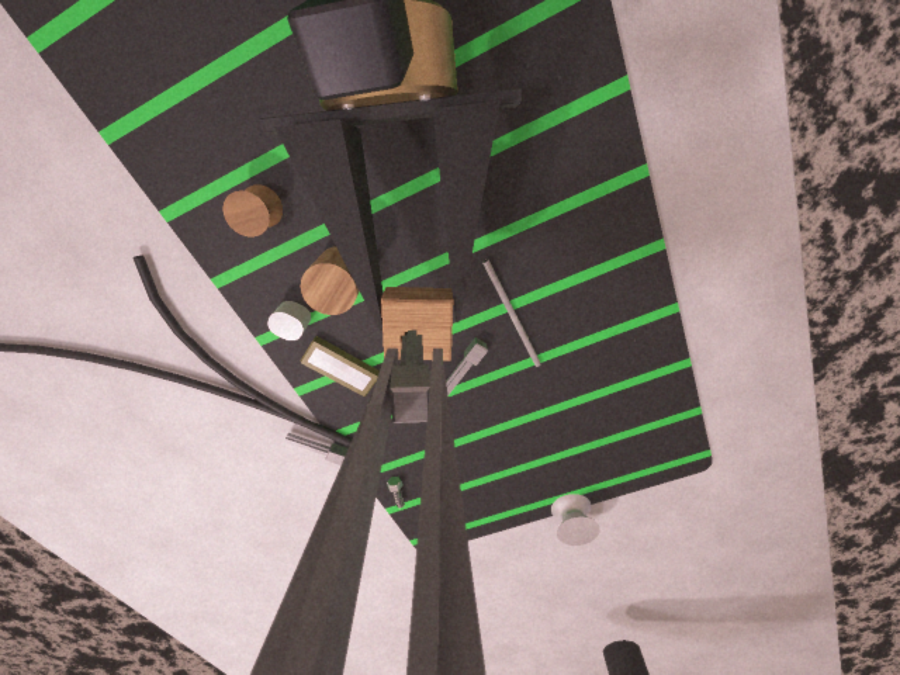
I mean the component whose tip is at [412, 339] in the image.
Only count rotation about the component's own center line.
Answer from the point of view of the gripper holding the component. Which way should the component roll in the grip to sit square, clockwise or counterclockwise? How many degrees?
0°
